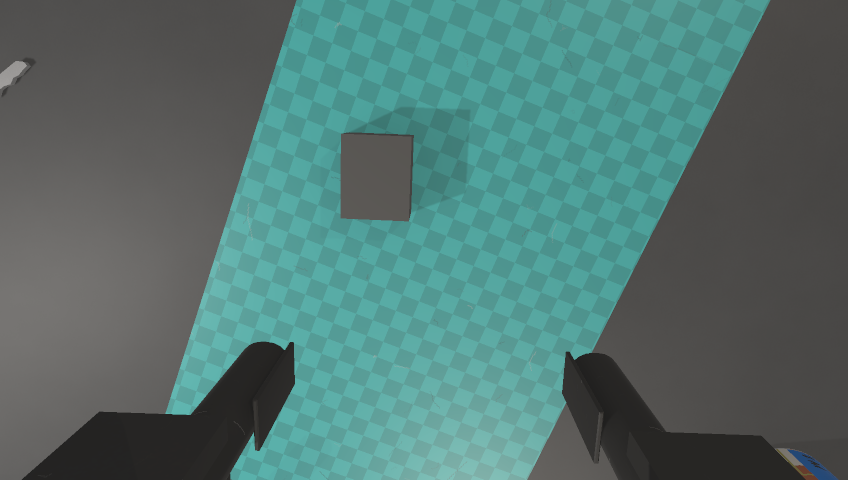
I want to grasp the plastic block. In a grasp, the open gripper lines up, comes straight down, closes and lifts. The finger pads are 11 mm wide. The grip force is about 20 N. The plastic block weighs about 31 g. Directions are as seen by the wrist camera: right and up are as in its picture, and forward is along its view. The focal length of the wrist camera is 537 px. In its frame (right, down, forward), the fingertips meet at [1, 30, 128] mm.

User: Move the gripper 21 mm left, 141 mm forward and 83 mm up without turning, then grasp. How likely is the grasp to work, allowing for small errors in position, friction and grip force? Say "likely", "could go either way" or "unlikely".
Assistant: could go either way
